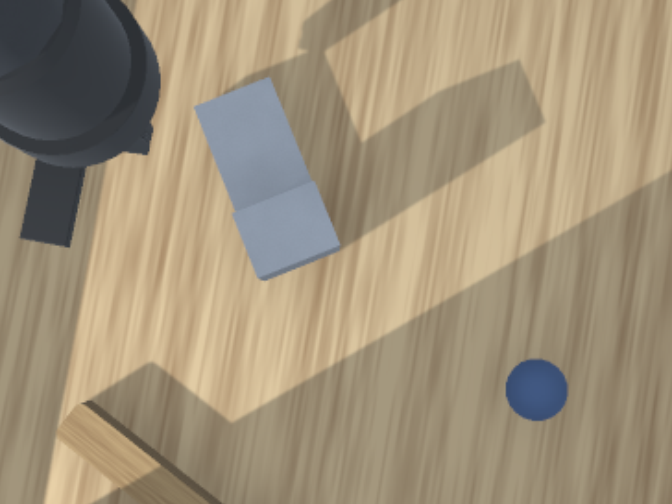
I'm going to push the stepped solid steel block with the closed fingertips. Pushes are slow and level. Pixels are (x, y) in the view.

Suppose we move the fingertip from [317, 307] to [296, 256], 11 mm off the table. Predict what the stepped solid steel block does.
It slides along with almost no turn.
